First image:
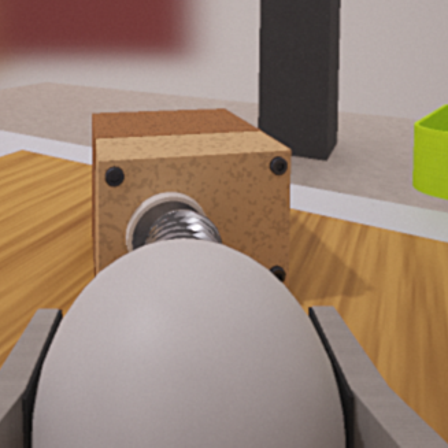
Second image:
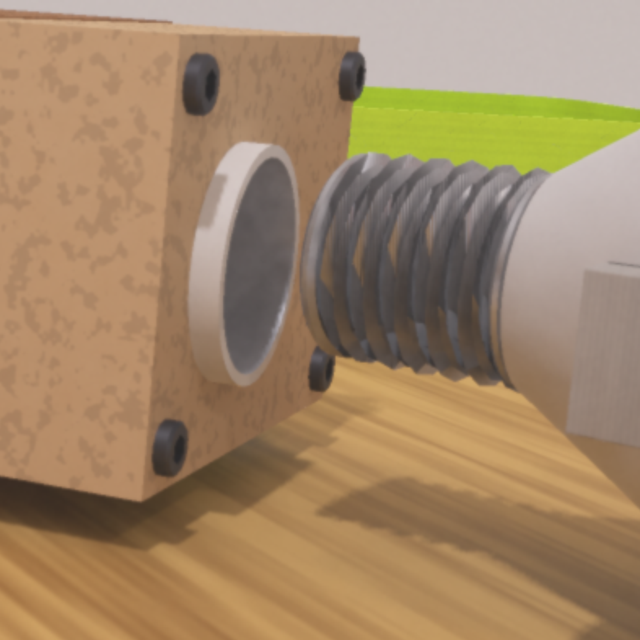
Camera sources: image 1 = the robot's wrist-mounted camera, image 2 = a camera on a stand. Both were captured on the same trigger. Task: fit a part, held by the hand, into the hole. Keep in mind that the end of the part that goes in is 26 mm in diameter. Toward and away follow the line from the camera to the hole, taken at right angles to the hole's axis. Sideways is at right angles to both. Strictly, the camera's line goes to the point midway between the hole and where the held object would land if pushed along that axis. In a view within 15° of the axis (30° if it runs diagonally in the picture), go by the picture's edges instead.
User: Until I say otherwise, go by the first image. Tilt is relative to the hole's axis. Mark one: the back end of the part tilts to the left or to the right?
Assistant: left
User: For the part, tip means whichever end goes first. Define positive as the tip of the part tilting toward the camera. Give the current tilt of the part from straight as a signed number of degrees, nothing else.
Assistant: -6
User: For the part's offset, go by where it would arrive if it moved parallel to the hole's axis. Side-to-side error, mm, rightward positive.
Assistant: 3.2 mm
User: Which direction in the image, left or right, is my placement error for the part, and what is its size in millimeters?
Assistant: Right, 3.2 mm
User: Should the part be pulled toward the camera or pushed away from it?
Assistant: pushed
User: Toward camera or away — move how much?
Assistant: 1.3 mm away from the camera.
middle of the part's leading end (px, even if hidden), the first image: (183, 245)
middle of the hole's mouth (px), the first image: (169, 238)
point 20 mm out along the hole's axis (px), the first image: (182, 270)
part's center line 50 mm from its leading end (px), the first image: (185, 363)
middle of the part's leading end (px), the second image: (348, 255)
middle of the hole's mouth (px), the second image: (261, 266)
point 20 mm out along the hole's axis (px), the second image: (420, 286)
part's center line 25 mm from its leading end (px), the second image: (542, 282)
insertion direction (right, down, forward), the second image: [-0.90, -0.16, 0.41]
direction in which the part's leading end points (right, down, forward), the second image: [-0.78, -0.19, 0.60]
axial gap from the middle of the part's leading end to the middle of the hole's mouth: 10.2 mm
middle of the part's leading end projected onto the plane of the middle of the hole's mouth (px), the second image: (269, 245)
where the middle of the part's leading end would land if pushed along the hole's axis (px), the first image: (176, 231)
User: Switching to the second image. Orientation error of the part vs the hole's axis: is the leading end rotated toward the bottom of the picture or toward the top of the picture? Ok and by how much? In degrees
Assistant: up, 1°
